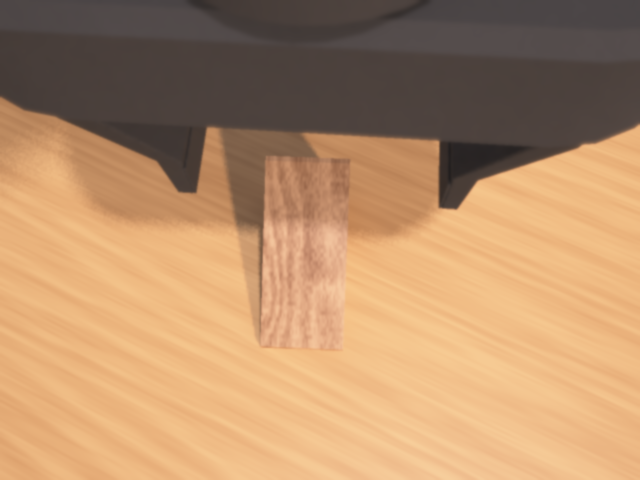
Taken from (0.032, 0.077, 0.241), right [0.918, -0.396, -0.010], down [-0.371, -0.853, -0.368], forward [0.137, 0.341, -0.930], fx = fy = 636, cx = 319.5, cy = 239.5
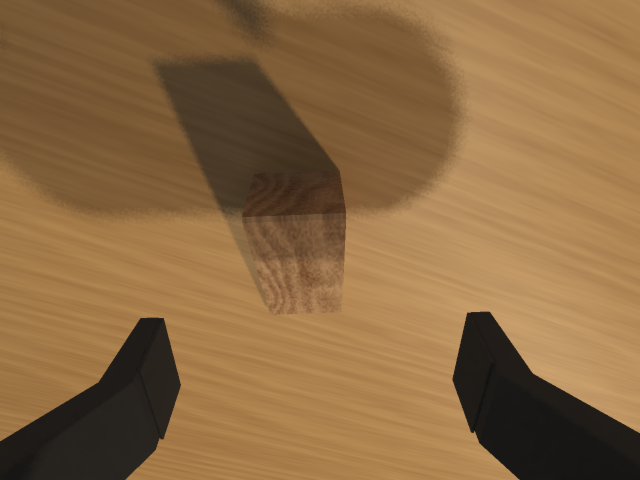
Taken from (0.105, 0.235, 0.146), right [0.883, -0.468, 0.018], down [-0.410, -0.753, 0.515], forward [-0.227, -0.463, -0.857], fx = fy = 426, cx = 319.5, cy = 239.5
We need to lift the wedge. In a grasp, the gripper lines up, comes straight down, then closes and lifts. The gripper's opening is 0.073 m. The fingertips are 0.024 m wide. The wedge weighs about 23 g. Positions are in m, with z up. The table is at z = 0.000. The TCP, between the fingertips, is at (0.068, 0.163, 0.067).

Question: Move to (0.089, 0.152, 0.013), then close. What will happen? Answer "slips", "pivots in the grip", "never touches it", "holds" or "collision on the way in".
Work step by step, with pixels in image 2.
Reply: Open fingertips: (282, 241) and (481, 238)
Their height above the table: 0.013 m
Way in: a finger hits the wedge at (260, 237).
Answer: collision on the way in

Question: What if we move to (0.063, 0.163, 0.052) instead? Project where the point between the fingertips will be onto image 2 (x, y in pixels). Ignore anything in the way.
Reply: (301, 316)
